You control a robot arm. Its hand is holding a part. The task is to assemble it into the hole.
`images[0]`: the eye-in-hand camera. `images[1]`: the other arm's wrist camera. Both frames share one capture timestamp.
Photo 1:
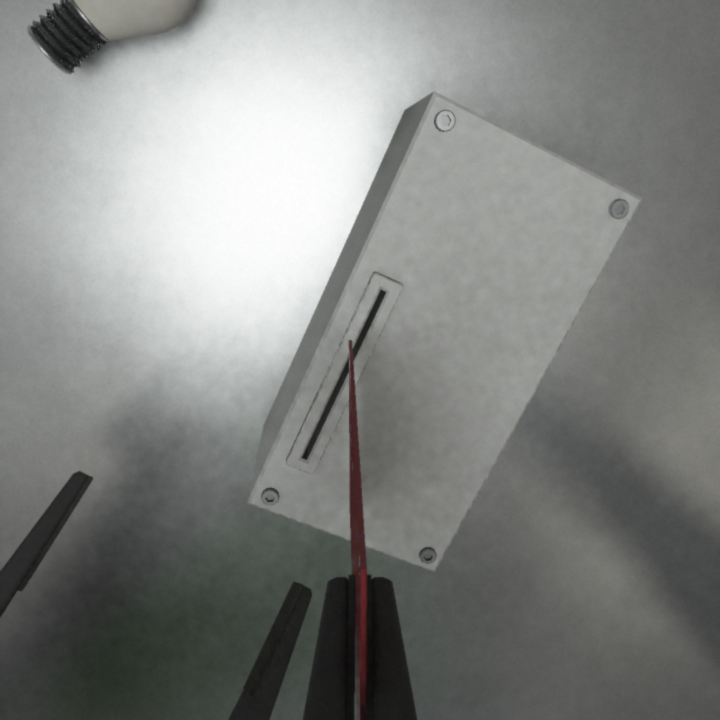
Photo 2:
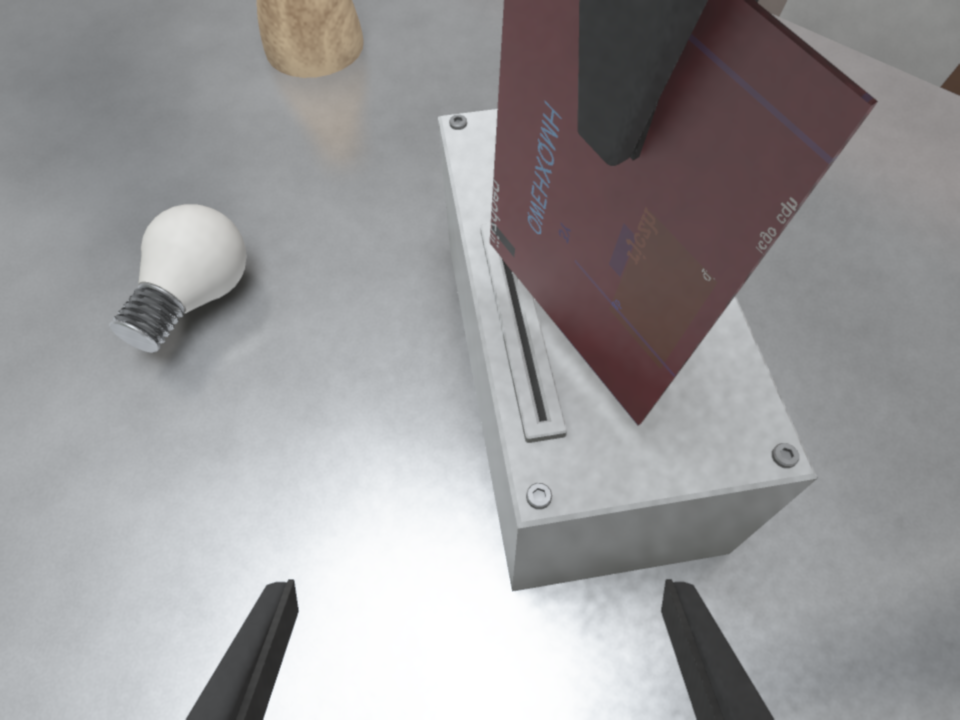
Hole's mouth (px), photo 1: x=342, y=378
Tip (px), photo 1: x=350, y=431
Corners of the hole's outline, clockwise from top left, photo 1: x=380, y=291, x=386, y=294, x=307, y=459, x=301, y=457
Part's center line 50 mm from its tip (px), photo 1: x=356, y=552
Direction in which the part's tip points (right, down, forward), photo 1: [-0.03, -0.40, 0.92]
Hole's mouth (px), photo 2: x=519, y=317
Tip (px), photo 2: x=560, y=328
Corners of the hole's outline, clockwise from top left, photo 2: x=496, y=233, x=503, y=232, x=547, y=417, x=539, y=418
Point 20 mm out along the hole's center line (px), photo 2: x=522, y=263
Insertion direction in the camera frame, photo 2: [0.02, 0.51, 0.86]
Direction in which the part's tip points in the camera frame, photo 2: [-0.02, 0.42, 0.91]
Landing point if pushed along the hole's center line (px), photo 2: x=557, y=349
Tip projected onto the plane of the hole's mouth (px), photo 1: x=349, y=419

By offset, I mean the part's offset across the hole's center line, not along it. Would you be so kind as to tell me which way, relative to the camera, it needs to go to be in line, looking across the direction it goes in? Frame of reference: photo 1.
Toward the camera

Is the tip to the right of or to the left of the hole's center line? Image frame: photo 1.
Right

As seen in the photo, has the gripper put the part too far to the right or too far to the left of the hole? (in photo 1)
It has put it too far to the right.

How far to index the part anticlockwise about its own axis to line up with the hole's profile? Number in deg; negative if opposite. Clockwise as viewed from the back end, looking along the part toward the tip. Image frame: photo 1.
-24.9

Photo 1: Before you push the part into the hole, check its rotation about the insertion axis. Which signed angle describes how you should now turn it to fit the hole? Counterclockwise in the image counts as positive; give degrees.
-24.9°

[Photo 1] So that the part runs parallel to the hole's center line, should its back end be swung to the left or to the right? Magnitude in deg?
Right, 2.0 degrees

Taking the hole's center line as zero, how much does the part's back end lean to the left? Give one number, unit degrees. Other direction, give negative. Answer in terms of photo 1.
+2.0

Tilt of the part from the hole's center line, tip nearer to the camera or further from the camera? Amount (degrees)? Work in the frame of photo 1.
Nearer, 6.2 degrees

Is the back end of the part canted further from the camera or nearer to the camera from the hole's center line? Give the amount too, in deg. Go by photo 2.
Nearer, 5.7 degrees
